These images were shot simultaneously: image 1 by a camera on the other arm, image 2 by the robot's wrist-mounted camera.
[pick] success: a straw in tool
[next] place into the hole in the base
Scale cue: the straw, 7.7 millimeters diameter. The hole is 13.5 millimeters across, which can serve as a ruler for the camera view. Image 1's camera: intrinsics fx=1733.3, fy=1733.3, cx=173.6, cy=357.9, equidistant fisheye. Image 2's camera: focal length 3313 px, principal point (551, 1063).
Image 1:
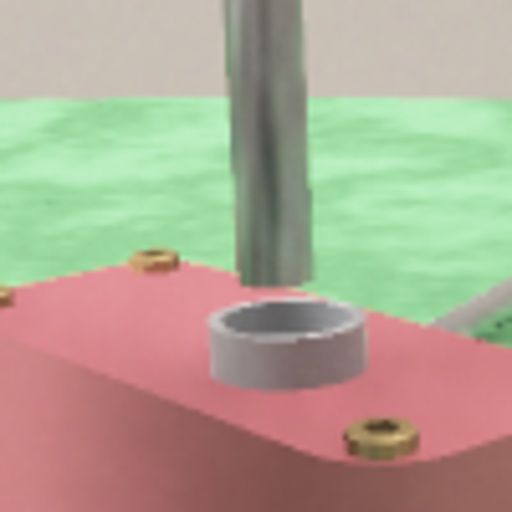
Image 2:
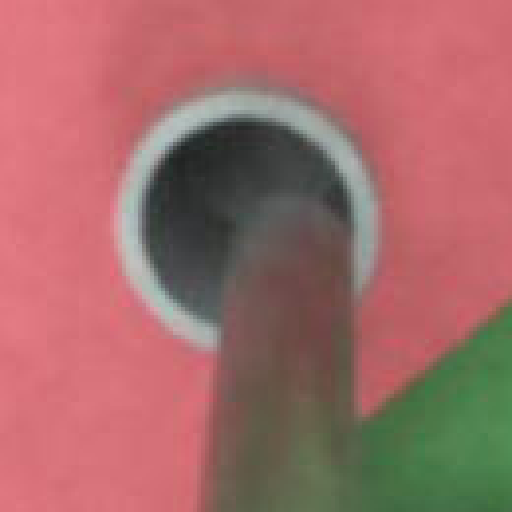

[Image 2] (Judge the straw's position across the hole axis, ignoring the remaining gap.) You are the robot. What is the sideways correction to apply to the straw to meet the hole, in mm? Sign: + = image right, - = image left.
-3 mm
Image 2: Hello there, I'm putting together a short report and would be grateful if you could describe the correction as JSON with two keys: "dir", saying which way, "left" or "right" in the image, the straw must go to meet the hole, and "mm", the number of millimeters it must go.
{"dir": "left", "mm": 3}
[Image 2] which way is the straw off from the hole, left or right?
right
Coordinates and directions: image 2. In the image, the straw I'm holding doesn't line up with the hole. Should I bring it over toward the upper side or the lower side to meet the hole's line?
upper
